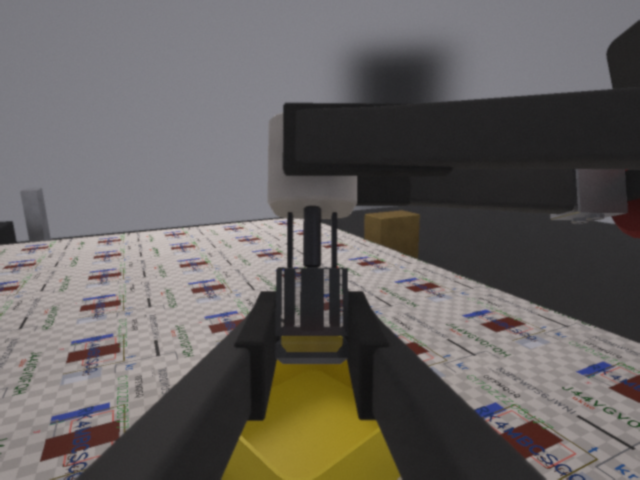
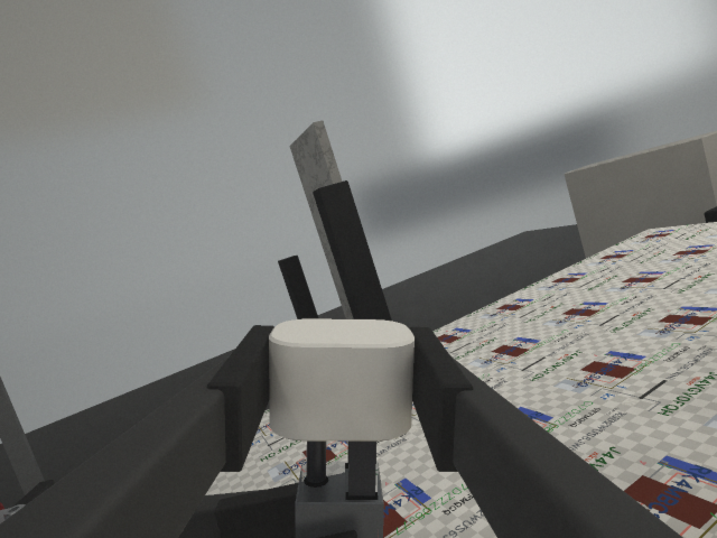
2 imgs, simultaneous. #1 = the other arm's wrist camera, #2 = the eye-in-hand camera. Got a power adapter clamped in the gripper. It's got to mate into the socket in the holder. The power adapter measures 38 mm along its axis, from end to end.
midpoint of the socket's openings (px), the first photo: (312, 268)

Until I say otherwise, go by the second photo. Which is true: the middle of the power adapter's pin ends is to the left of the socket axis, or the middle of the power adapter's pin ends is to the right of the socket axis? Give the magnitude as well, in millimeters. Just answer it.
0 mm
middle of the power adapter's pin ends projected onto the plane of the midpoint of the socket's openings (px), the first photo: (312, 268)

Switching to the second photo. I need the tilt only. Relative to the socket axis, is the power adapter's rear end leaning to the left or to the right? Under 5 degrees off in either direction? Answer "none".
none
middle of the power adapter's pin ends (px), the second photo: (340, 479)

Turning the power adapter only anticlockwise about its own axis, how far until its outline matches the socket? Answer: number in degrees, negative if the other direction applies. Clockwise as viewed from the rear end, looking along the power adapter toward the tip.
0
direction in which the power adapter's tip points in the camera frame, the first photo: [0.00, 1.00, -0.10]
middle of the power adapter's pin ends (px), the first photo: (312, 267)
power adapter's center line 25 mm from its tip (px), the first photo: (312, 178)
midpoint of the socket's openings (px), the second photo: (340, 479)
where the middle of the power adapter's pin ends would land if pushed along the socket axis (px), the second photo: (340, 479)
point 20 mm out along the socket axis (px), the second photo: (341, 402)
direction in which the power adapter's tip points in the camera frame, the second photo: [-0.02, 0.99, 0.13]

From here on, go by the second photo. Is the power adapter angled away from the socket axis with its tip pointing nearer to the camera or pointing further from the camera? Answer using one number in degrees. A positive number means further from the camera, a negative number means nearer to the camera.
0
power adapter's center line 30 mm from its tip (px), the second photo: (341, 362)
